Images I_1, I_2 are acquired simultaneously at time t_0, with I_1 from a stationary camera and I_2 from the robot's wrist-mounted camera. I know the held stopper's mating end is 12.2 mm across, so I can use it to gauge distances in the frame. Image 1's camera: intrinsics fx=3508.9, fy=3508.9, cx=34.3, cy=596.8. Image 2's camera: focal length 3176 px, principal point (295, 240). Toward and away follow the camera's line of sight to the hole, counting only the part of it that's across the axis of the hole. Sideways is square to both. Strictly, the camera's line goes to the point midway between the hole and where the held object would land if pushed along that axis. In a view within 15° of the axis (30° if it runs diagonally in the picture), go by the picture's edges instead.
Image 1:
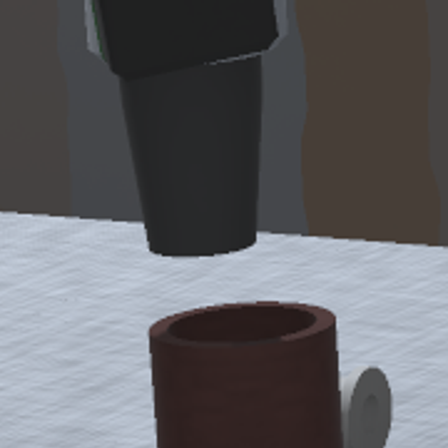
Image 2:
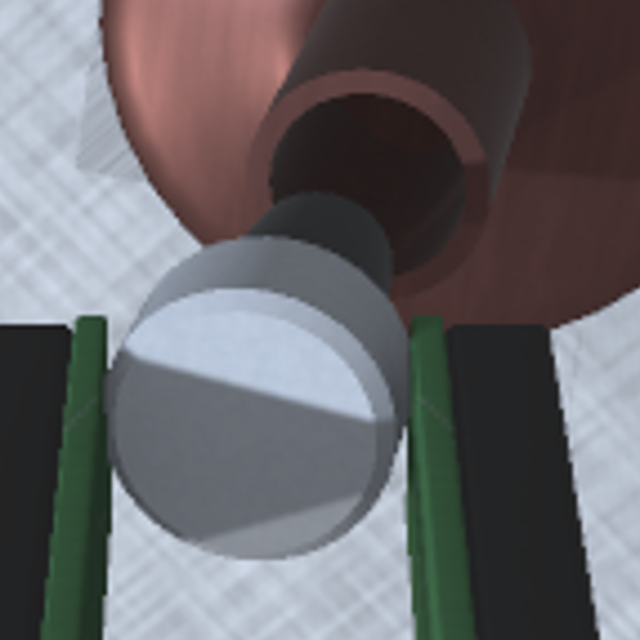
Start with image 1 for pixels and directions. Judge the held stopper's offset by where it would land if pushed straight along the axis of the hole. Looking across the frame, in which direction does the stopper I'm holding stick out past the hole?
To the left.

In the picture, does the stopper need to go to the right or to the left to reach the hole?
It needs to go to the right.

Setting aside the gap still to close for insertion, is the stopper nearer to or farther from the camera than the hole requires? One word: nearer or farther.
farther

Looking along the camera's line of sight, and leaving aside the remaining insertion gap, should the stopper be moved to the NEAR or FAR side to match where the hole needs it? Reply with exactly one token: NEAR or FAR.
NEAR
